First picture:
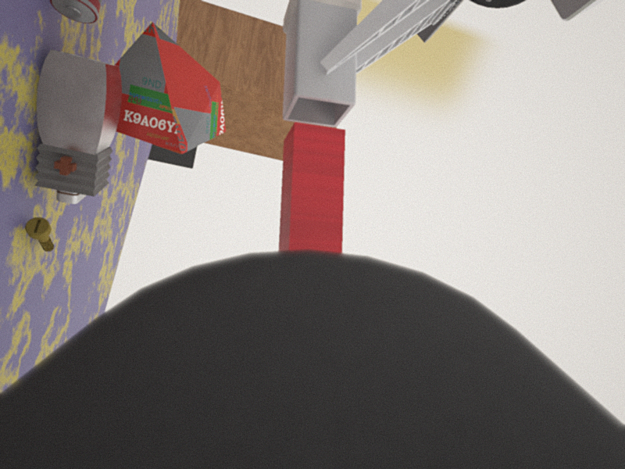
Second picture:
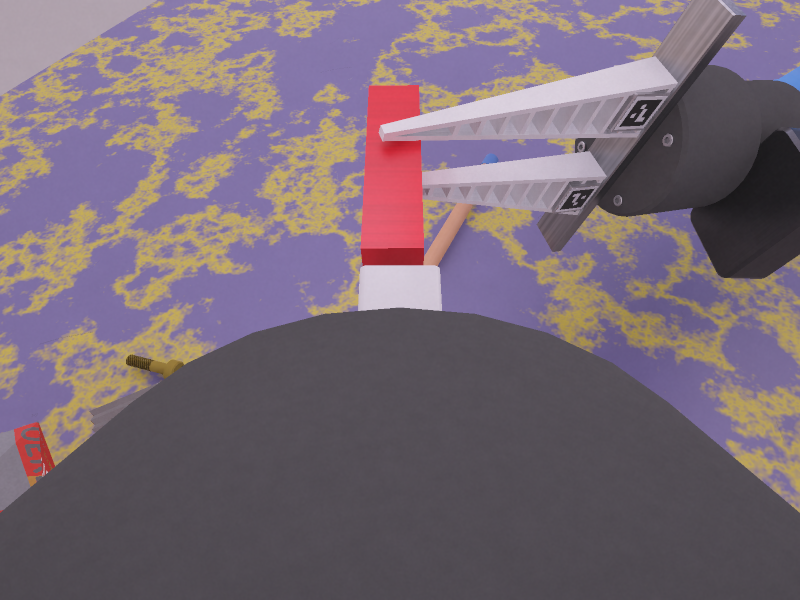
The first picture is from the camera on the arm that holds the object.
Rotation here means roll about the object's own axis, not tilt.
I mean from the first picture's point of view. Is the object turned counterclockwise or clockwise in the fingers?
clockwise

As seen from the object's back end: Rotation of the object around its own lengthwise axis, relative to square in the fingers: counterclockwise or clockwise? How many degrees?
clockwise, 15°

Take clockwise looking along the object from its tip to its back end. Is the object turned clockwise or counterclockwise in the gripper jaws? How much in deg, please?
counterclockwise, 15°

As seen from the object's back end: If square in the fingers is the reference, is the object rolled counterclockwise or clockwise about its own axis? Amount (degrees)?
clockwise, 15°
